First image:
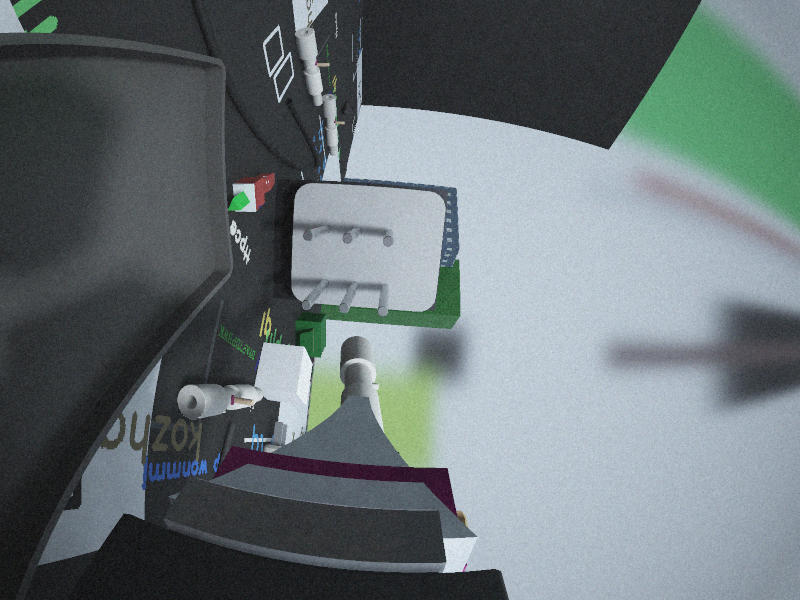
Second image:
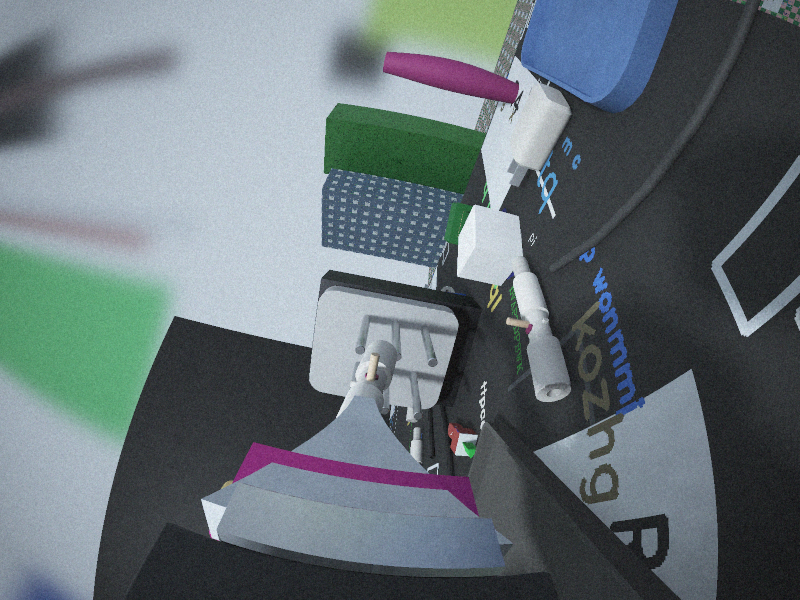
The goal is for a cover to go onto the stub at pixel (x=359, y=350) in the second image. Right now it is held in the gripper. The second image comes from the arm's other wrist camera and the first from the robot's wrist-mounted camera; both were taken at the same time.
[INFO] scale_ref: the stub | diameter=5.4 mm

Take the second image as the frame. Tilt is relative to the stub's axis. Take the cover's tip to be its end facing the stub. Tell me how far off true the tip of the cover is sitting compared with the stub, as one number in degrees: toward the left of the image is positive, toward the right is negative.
-6.8°
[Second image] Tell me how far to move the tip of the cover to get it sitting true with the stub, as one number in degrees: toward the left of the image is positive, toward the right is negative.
6.8°
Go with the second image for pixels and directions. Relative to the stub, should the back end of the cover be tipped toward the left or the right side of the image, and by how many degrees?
Toward the right side, 6.8 degrees
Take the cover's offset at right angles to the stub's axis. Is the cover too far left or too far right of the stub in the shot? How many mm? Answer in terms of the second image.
Right, 11 mm
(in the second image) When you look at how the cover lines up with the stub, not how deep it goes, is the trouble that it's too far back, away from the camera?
No
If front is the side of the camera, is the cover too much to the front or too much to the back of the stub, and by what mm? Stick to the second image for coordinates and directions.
Too much to the front, 11 mm.
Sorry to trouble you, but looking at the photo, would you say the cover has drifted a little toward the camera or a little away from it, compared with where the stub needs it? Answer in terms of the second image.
toward
